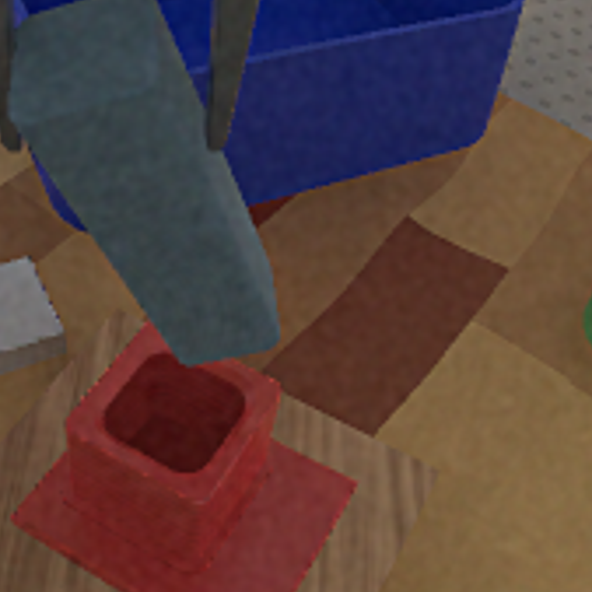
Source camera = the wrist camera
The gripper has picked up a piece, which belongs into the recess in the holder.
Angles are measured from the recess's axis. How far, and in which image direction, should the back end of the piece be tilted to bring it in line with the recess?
18° to the right
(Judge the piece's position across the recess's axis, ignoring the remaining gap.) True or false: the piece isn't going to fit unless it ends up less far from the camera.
True
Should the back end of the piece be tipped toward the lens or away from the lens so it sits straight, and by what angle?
Away from the lens, 12°
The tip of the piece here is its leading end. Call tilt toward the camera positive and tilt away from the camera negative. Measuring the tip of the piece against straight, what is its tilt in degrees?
-12°
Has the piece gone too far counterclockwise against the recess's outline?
Yes
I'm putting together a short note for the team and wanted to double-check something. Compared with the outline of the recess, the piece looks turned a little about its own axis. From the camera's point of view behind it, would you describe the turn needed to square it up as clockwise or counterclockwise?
Clockwise
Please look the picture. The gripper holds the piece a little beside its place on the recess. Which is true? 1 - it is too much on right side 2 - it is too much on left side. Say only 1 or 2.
1
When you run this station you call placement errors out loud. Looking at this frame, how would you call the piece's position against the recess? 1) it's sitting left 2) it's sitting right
2
